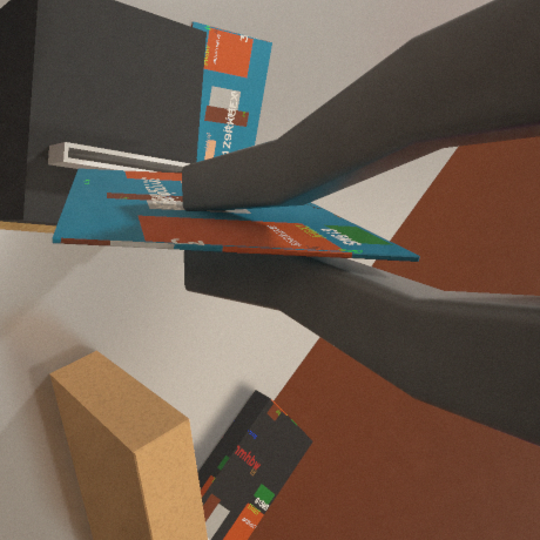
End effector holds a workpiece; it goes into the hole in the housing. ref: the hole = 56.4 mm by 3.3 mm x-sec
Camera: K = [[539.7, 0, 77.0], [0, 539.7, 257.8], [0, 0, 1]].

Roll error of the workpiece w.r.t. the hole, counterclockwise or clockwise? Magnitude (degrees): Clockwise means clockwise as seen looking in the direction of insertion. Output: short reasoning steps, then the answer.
Across its tip, its midline runs from (83, 170) to (253, 177)
Matched to the hole, that would run from (83, 162) to (252, 185)
So it's rolled about 5° counterclockwise
So: Counterclockwise, 5 deg
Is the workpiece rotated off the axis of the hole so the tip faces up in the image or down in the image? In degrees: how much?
Up, 7 deg
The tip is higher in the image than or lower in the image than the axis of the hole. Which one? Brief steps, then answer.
Tip at (168, 173), hole at (139, 164)
Gap along the axis ≈ 22.6 mm
Pushed straight in, it lands at (124, 178)
Its miss has a component of 12.4 px down in the image
Scale that way ≈ 2.98 px/mm
Offset = 12.4 / 2.98 = 4.2 mm
So: Lower
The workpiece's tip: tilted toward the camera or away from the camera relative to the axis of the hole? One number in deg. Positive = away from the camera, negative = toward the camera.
34
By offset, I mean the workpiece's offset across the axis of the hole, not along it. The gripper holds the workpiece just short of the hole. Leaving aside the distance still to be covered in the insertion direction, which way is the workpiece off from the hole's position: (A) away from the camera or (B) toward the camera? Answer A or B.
B
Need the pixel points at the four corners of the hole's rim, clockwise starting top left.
(68, 147), (201, 169), (200, 178), (67, 157)
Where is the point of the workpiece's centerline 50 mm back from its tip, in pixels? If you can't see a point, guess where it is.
(194, 204)
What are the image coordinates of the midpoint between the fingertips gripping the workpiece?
(200, 228)
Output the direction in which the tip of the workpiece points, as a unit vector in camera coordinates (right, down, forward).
[0.05, -0.28, 0.96]
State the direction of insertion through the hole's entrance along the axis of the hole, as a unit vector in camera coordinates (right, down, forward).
[-0.50, -0.07, 0.86]
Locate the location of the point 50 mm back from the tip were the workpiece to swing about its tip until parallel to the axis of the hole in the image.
(314, 158)
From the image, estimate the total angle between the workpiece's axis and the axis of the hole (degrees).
35 deg
